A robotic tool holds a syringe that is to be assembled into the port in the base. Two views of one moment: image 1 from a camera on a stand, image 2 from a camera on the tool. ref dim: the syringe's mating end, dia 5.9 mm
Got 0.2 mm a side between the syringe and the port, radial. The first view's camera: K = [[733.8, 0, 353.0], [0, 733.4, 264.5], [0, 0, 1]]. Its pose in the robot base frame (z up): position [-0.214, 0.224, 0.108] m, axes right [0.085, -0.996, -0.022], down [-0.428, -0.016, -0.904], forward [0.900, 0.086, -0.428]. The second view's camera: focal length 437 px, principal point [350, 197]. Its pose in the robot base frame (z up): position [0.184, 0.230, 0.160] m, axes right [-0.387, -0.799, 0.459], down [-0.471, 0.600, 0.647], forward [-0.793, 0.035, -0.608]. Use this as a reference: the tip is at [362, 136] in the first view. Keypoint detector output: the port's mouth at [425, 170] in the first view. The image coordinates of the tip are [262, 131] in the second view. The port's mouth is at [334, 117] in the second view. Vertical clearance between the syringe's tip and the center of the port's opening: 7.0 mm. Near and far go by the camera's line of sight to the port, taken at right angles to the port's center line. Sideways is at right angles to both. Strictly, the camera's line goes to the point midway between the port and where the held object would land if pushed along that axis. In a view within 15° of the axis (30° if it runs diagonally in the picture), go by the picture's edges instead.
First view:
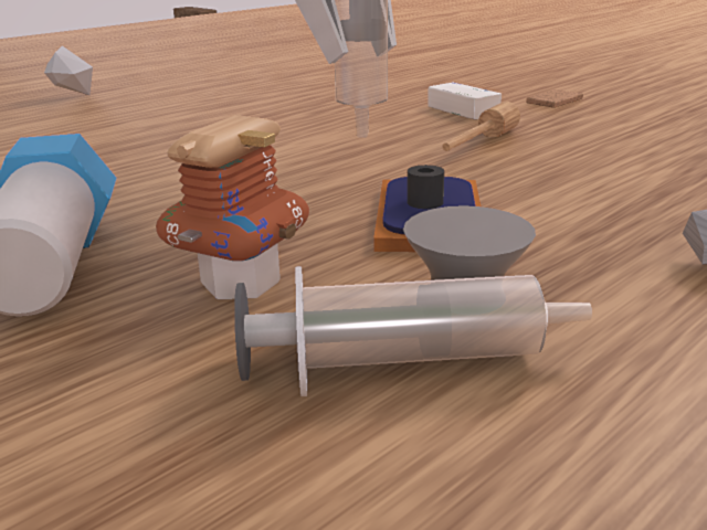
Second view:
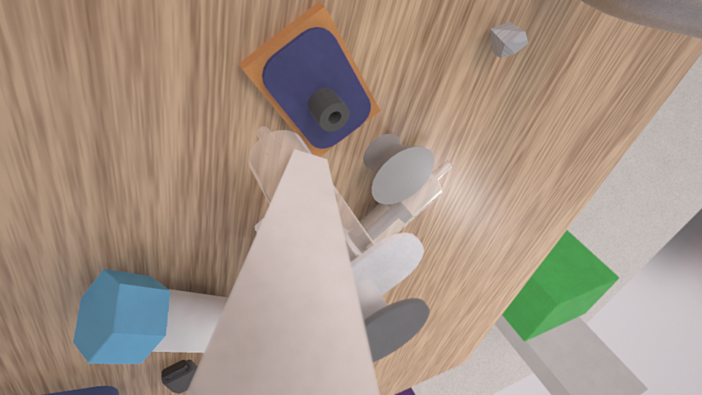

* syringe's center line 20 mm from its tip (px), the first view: [361, 86]
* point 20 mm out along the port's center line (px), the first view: [426, 118]
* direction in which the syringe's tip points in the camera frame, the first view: [0.02, 0.90, 0.43]
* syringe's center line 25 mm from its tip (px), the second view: [287, 172]
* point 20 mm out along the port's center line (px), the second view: [356, 144]
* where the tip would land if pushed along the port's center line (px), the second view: [256, 121]
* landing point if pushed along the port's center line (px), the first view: [362, 152]
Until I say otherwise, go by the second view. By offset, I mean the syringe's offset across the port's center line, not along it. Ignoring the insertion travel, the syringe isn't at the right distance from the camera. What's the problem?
It's too close to the camera.
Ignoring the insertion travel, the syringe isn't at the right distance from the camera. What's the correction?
Move it farther from the camera.
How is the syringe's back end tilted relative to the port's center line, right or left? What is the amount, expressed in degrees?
0°
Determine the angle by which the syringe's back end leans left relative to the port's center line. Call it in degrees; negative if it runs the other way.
0
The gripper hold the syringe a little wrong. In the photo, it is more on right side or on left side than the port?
Left side
